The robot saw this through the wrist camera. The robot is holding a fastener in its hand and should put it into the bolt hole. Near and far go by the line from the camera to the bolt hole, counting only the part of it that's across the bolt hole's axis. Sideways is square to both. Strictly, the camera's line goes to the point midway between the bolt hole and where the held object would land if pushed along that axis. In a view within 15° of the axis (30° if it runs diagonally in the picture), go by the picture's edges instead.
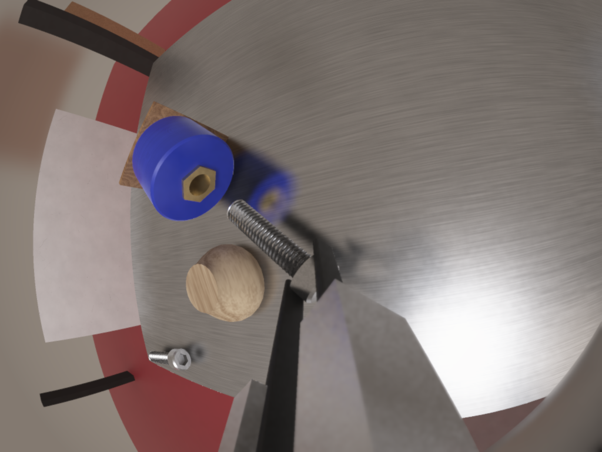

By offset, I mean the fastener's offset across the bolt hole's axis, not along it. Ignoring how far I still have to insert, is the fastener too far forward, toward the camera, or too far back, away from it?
It's too far back.
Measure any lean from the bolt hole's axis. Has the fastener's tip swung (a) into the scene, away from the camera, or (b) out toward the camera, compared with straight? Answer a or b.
a
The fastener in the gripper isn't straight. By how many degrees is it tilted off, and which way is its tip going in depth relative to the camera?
3°, tip away from the camera
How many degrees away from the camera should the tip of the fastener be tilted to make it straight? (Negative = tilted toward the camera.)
-3°
